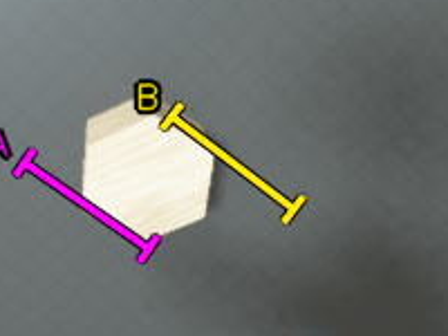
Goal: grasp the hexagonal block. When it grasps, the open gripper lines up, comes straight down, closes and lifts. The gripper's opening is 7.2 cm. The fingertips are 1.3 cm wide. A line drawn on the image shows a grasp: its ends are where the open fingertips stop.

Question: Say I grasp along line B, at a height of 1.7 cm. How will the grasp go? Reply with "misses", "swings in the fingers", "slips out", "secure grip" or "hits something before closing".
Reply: hits something before closing
